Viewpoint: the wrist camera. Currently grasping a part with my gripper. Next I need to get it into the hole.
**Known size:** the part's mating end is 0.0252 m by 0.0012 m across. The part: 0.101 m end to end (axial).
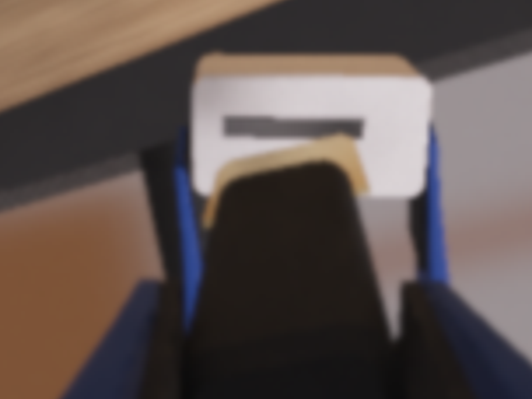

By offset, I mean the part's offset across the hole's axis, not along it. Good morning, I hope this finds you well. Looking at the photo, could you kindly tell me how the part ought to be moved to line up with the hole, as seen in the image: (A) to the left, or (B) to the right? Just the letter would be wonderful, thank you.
B
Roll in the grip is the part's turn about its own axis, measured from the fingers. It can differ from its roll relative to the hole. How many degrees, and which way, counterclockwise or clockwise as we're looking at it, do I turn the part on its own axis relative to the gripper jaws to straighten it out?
14 degrees clockwise
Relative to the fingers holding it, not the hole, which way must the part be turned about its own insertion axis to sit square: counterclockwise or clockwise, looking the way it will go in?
Clockwise
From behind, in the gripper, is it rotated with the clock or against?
against
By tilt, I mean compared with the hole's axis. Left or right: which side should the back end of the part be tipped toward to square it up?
Right
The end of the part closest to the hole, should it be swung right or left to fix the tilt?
It should be swung left.
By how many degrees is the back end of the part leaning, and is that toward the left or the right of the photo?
2°, toward the left.
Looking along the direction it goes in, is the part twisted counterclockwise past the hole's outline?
Yes.
